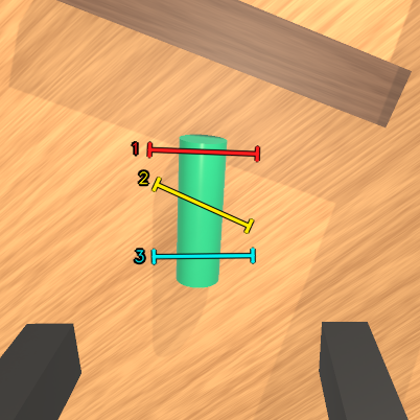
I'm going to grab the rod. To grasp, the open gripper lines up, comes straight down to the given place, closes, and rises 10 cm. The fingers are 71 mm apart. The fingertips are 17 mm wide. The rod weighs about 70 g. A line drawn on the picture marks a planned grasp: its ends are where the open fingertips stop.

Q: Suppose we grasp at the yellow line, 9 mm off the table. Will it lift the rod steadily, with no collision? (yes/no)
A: yes
